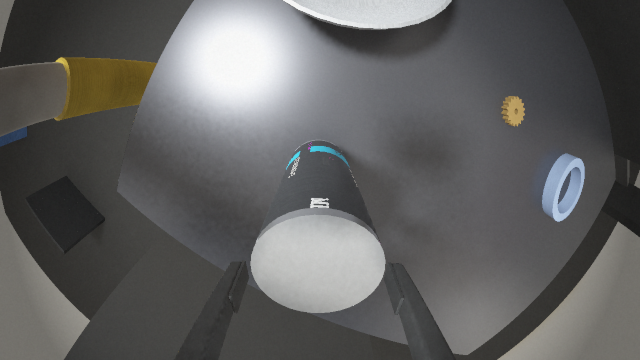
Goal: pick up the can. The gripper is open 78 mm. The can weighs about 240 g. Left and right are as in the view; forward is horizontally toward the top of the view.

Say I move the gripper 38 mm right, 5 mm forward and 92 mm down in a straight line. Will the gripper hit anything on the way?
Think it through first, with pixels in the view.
Path of the gripper's tip: (316, 272) to (359, 195)
Height above the table: 106 mm to 14 mm
After 51 mm, a finger hits the can at (284, 238).
Answer: Yes.
